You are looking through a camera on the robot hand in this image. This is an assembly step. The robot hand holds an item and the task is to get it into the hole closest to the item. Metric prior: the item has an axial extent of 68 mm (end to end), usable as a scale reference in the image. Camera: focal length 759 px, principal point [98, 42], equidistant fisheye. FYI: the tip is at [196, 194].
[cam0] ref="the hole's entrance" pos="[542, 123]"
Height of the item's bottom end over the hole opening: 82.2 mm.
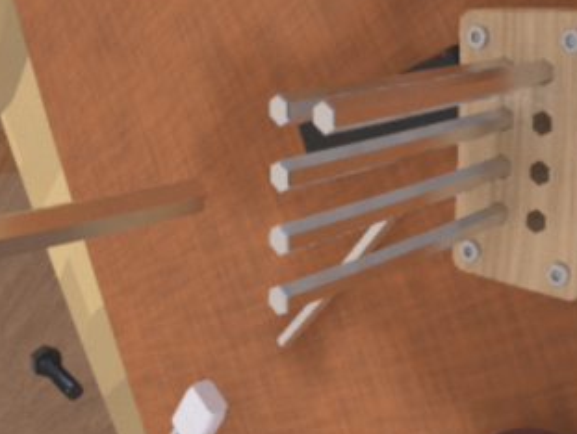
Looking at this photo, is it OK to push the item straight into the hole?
No. Tilt the item's back end 2 deg further from the camera, pivoting on its tip. Roll it 18 deg anticlockwise, as seen from its back end. Move the item 3.1 mm toward the bottom of the picture and 1.4 mm nearer to the camera. Then push it straight in.

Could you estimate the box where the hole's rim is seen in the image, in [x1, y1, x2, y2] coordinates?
[532, 110, 552, 136]

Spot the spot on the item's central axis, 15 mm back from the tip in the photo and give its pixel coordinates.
[92, 217]

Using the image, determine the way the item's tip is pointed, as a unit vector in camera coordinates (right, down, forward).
[0.86, -0.07, 0.51]

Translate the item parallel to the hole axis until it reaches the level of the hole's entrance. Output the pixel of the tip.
[532, 109]
